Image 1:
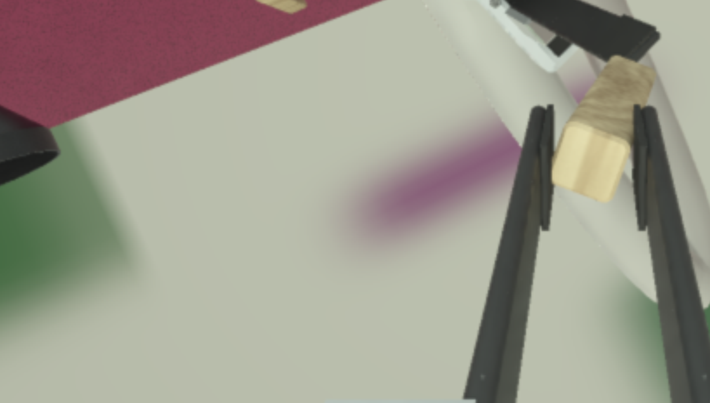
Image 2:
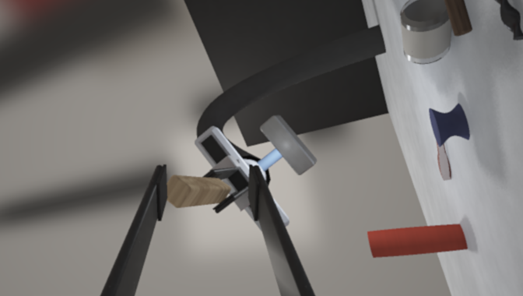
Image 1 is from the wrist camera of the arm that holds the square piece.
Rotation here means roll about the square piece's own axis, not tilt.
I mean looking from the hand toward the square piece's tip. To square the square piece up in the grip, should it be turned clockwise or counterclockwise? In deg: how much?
counterclockwise, 19 degrees
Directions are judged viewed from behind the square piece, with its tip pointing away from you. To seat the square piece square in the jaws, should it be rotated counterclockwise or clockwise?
counterclockwise
